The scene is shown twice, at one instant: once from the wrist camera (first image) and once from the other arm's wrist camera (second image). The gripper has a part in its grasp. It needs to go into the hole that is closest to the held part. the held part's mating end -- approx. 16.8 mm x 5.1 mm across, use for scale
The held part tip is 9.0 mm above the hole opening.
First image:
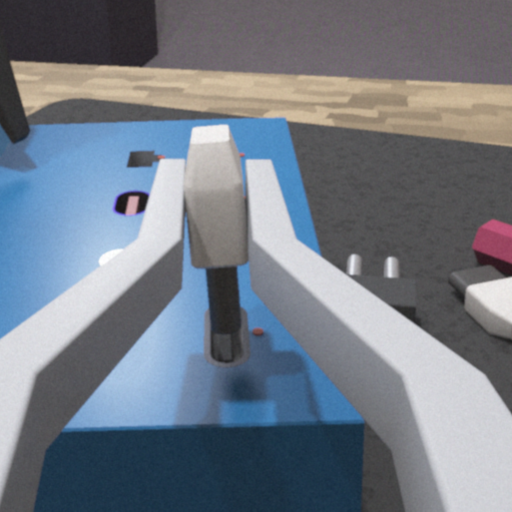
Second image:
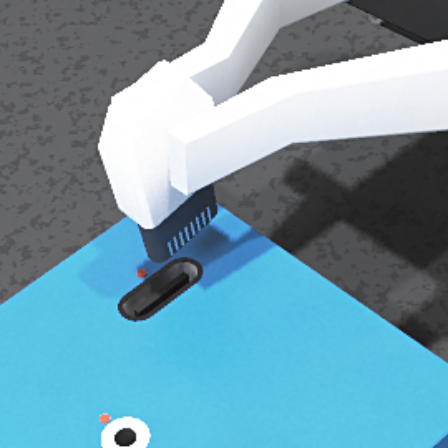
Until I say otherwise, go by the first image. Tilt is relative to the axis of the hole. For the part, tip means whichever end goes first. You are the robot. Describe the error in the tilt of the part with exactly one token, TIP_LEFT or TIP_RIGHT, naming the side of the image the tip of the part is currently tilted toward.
TIP_RIGHT
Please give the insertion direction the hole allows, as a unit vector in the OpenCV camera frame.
[0.03, 0.94, 0.35]
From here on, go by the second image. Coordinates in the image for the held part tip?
(182, 232)
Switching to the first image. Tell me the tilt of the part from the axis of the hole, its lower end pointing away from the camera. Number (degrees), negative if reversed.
-8
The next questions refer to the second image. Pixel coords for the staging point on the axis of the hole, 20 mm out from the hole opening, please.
(146, 203)
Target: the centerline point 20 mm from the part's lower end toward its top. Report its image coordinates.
(161, 149)
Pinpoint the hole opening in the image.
(160, 288)
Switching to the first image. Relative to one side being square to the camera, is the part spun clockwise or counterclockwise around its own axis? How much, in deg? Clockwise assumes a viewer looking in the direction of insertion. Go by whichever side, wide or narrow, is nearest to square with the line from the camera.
2° clockwise
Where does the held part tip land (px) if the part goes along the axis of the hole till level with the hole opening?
(227, 357)
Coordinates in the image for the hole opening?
(226, 333)
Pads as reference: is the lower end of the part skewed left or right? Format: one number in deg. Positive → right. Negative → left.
5
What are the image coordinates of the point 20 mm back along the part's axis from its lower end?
(215, 200)
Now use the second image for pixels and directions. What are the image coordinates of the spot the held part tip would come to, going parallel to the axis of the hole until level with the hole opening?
(187, 269)
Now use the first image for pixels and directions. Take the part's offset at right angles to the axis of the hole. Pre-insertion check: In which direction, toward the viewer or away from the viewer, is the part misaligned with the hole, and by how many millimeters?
Toward the viewer, 7.2 mm
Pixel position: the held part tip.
(225, 312)
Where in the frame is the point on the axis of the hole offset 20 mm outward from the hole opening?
(223, 235)
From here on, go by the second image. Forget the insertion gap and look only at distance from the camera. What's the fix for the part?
Move it toward the camera.
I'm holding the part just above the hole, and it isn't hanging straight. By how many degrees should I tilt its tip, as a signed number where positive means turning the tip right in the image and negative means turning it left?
-5°
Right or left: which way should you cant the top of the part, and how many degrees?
Right, 5 degrees
